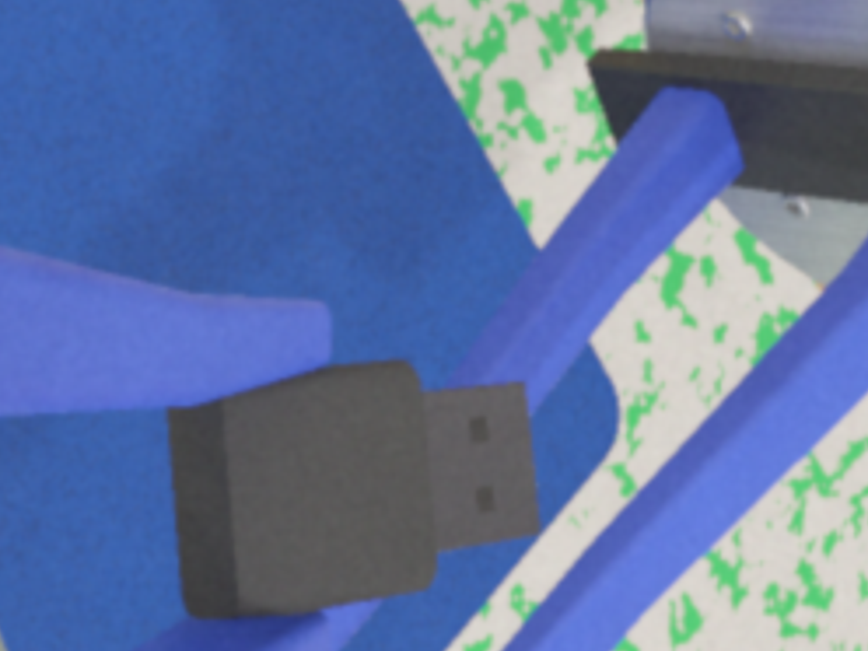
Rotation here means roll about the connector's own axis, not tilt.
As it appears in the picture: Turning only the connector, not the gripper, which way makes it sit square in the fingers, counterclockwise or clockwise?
Clockwise

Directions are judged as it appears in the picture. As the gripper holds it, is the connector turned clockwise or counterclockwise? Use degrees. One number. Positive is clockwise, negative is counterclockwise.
-8

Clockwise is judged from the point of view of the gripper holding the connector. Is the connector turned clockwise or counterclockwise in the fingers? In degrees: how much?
Counterclockwise, 8 degrees

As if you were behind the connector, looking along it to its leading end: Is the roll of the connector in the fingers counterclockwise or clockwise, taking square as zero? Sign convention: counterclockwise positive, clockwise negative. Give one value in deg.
8
